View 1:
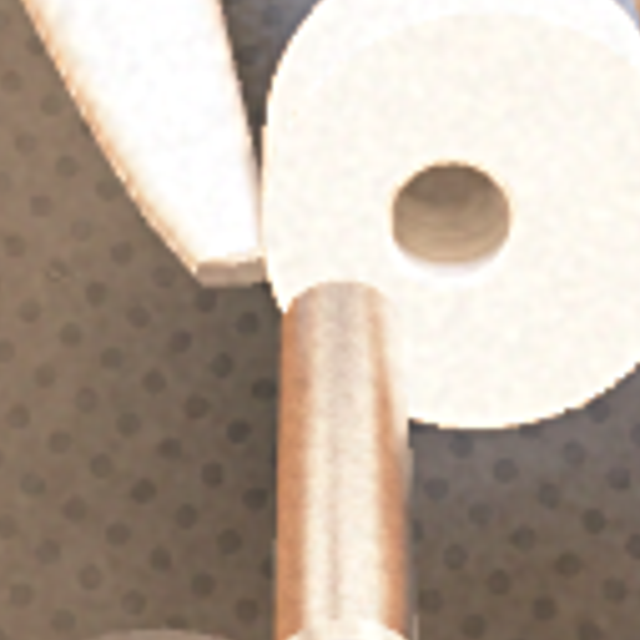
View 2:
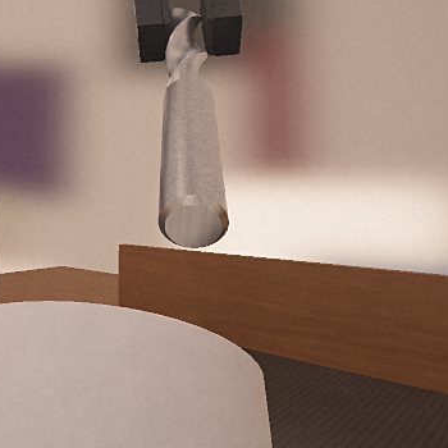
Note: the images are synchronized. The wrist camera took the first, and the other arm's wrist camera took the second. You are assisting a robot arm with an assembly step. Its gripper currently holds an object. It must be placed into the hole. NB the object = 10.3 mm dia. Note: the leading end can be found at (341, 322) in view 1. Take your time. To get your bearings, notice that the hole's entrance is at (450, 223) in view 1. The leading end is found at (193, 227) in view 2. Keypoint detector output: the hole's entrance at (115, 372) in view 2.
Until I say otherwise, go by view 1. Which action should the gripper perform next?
Swing the object's tail end 17° closer to the camera, pivoting on its leading end. Move the object 10 mm right. Then slide it straight in.
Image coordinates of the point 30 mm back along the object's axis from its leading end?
(345, 567)
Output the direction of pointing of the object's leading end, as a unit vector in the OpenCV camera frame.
[0.01, -0.57, 0.82]
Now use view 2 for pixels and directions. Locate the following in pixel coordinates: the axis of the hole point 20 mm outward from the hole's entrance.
(122, 232)
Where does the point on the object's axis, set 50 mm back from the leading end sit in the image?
(187, 80)
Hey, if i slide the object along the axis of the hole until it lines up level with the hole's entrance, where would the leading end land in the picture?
(200, 380)
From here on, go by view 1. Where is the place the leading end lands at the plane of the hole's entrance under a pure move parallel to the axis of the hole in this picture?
(338, 238)
